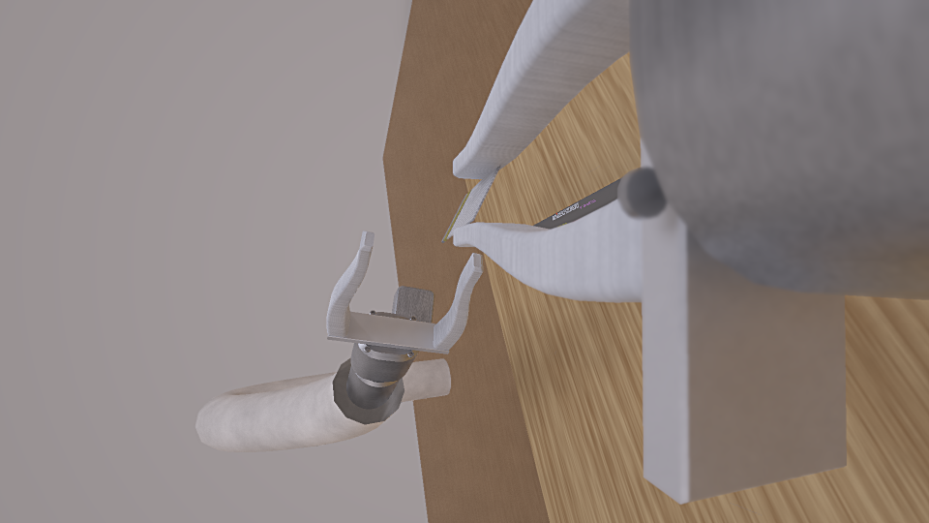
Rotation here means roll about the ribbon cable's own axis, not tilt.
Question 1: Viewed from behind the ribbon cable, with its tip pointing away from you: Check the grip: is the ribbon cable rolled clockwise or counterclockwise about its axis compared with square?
clockwise
